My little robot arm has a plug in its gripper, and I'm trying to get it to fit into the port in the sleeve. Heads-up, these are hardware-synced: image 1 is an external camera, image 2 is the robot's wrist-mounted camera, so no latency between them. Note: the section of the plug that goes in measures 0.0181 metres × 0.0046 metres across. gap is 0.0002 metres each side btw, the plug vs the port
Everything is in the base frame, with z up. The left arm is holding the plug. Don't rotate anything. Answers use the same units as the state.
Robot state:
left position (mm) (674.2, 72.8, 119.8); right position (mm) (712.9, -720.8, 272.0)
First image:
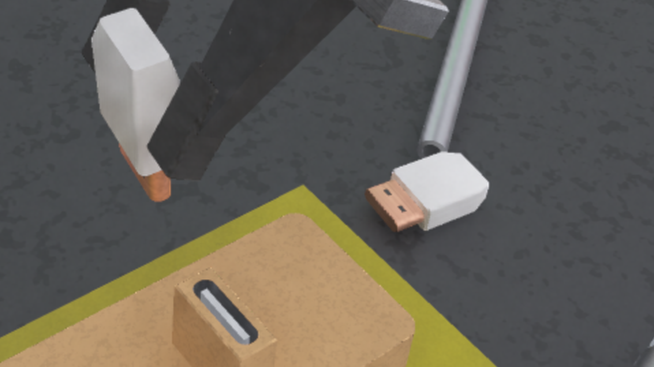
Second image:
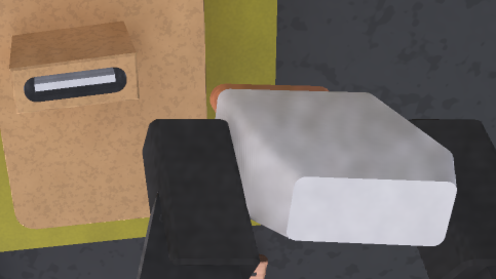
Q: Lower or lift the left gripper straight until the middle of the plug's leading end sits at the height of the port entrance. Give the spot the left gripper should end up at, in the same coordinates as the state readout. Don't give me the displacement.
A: (674.2, 72.8, 105.0)
